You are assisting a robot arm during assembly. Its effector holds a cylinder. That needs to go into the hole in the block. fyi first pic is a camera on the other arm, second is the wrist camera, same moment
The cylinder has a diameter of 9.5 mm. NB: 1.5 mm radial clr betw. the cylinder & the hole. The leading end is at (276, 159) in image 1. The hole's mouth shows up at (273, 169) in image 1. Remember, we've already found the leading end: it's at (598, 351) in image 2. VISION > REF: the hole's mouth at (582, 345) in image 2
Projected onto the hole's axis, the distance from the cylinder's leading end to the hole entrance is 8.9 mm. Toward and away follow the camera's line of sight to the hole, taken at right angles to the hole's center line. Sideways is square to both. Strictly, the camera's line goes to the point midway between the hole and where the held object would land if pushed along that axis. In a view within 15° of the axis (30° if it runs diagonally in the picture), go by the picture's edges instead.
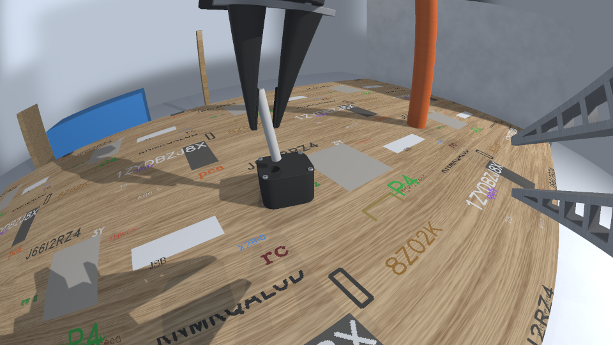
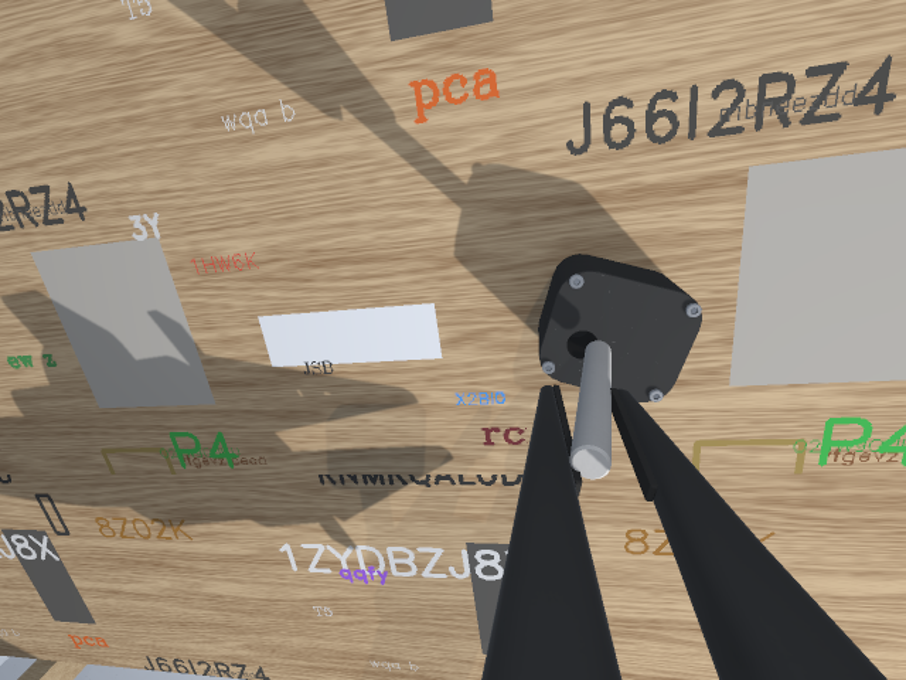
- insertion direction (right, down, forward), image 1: [0.02, 0.85, 0.53]
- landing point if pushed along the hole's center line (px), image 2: (595, 343)
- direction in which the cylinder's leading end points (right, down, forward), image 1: [0.15, 0.80, 0.58]

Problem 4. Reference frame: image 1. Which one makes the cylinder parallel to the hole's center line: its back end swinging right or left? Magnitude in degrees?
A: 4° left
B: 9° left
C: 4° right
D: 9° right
D
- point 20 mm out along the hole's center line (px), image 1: (271, 151)

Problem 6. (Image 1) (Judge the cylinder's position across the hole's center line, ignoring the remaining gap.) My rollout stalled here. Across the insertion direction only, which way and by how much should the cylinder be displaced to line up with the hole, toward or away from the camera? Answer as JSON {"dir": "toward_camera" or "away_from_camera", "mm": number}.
{"dir": "toward_camera", "mm": 3}

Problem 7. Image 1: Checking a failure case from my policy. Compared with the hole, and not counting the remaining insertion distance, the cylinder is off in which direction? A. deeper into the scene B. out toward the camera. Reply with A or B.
A
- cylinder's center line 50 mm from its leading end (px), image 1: (264, 113)
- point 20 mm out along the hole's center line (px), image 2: (588, 365)
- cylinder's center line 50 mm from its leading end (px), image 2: (593, 416)

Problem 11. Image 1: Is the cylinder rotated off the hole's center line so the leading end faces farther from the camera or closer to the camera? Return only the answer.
farther

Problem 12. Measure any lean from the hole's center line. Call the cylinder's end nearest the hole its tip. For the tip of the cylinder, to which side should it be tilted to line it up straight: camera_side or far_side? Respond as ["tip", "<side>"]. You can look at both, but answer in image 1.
["tip", "camera_side"]
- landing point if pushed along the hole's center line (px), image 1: (277, 167)
